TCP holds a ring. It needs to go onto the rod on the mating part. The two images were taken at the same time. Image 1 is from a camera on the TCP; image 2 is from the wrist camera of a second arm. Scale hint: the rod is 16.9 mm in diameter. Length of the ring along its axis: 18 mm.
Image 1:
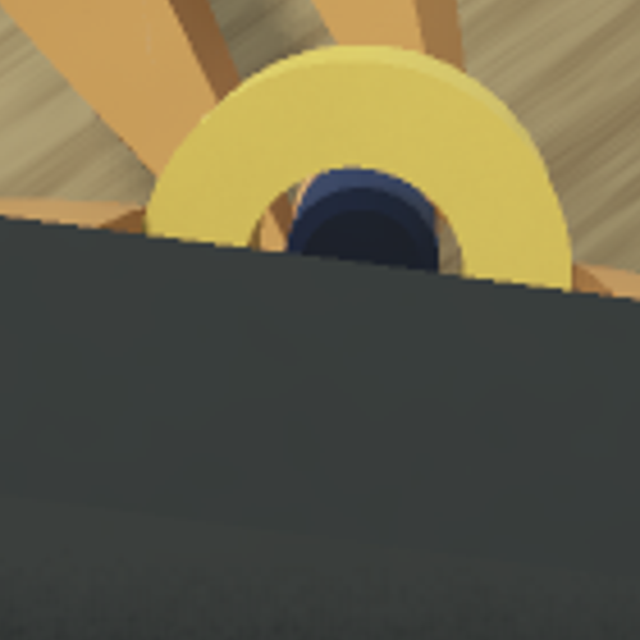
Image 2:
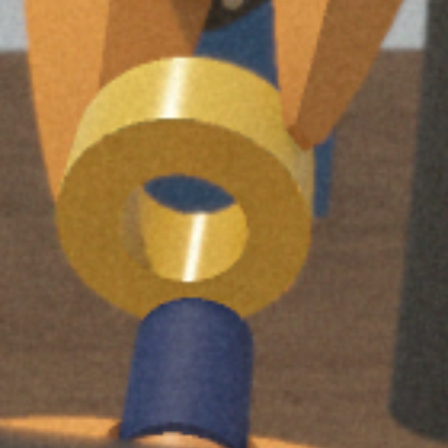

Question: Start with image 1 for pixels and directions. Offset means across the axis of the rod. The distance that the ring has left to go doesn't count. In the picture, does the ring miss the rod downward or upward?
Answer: It misses upward in the picture.
